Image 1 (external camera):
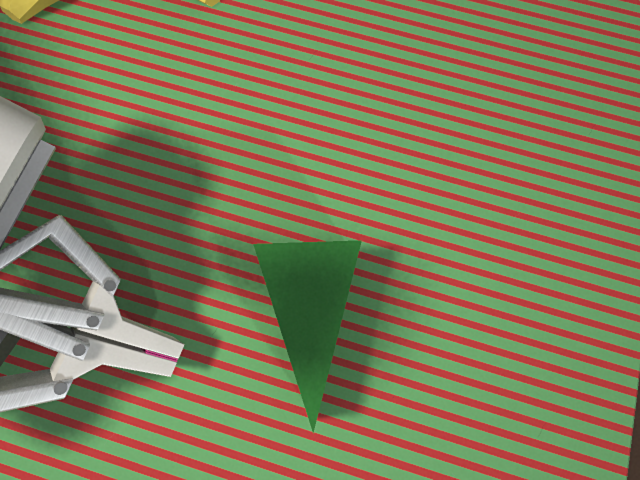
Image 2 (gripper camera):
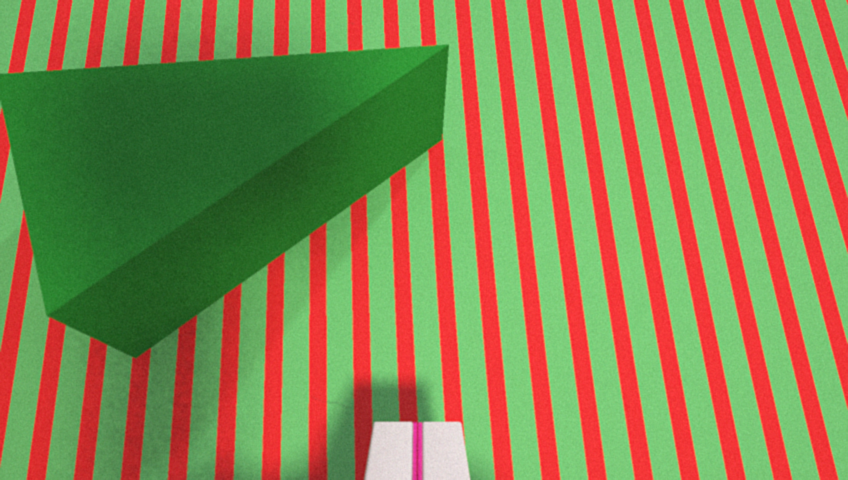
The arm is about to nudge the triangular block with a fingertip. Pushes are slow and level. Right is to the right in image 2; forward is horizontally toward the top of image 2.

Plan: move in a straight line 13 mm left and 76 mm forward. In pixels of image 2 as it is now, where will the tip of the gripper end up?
(357, 88)

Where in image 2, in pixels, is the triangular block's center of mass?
(201, 181)

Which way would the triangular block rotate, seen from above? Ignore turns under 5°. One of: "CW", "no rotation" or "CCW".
CCW

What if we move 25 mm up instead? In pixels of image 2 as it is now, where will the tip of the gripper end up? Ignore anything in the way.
(417, 448)
